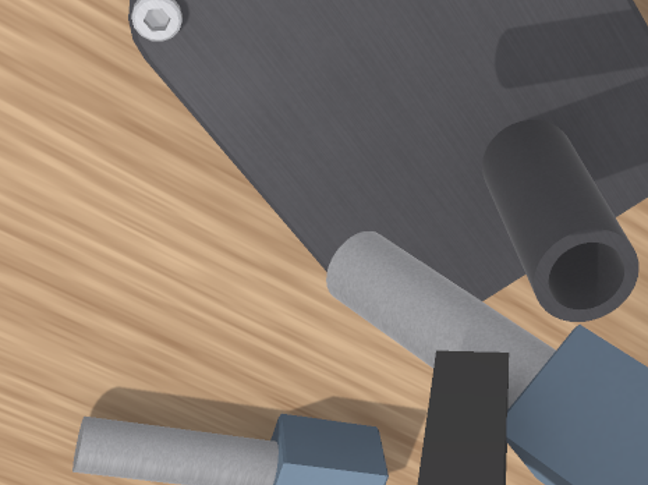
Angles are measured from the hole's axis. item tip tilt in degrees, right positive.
-29
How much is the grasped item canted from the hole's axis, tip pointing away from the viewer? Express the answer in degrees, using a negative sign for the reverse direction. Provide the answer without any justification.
-16
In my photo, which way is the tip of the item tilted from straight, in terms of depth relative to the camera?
Toward the camera
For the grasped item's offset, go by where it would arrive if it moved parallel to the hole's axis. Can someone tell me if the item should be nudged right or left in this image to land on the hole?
It should be nudged right.
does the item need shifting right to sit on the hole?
yes
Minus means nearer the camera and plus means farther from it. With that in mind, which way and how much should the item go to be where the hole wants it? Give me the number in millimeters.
+18 mm
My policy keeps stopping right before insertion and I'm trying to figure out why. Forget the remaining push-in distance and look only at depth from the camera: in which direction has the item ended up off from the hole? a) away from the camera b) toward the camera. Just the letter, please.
b
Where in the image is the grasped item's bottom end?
x=356, y=265
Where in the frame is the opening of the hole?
x=586, y=276
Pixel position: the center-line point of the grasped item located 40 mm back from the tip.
x=609, y=439
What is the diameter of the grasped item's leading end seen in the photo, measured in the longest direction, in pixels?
77 px
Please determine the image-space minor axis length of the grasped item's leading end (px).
49 px
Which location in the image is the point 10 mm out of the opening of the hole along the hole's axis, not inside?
x=608, y=318
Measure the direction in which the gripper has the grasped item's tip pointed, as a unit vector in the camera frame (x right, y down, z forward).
[-0.73, -0.42, 0.54]
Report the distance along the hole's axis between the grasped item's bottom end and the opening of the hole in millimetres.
6 mm
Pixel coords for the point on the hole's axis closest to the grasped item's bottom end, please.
x=598, y=300
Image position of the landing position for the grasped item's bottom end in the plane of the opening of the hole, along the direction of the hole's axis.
x=351, y=241
